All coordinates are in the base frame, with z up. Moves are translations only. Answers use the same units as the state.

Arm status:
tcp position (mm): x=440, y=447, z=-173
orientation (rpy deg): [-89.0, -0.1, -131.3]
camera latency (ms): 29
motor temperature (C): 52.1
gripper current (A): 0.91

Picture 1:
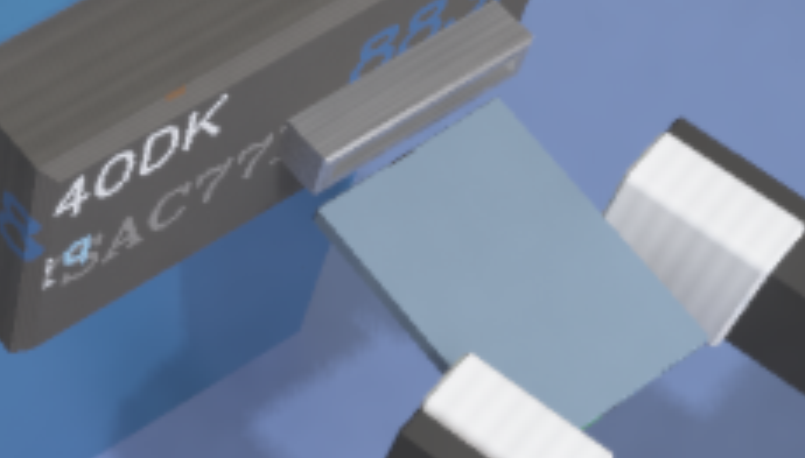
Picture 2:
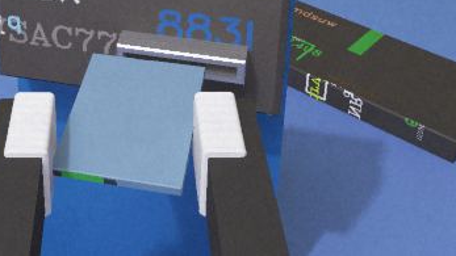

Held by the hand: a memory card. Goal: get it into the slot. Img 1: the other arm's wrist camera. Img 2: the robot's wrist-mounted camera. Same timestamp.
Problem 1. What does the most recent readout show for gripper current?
0.91 A

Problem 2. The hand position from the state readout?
x=440, y=447, z=-173

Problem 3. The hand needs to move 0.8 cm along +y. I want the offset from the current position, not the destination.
x=0, y=8, z=0
